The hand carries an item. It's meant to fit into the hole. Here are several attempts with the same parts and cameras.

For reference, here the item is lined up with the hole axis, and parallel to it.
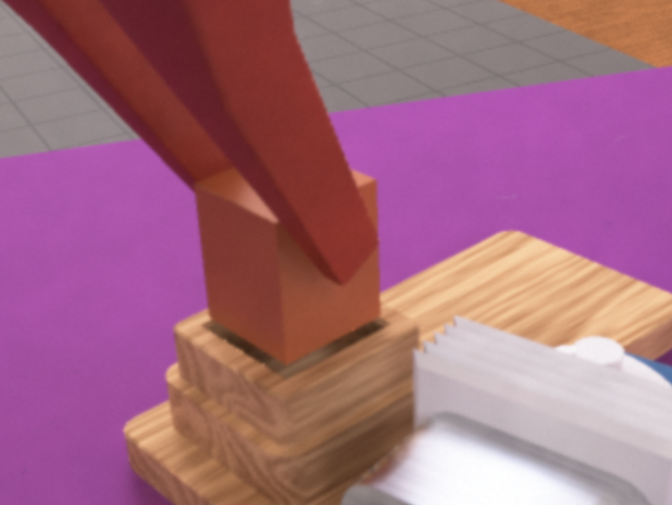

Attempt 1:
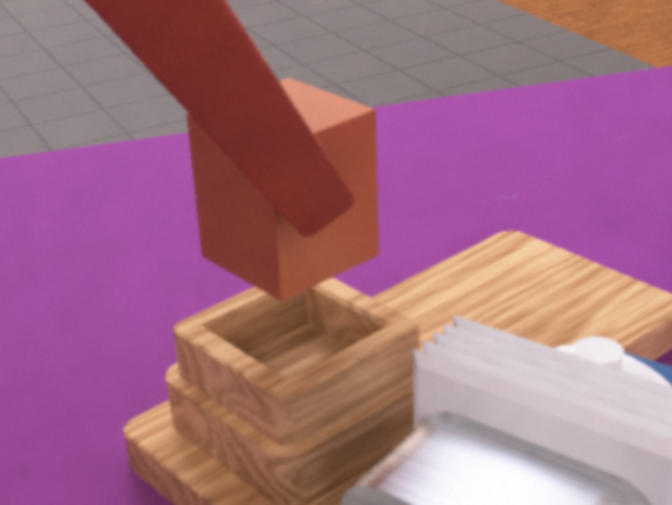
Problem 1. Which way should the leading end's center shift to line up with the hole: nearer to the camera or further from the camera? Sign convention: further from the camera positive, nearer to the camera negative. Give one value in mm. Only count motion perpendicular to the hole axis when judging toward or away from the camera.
0
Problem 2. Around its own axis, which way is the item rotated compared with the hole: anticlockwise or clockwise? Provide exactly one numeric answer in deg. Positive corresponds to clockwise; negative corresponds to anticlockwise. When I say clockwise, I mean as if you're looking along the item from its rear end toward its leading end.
0
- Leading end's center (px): (289, 256)
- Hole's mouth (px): (294, 324)
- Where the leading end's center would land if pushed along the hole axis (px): (294, 326)
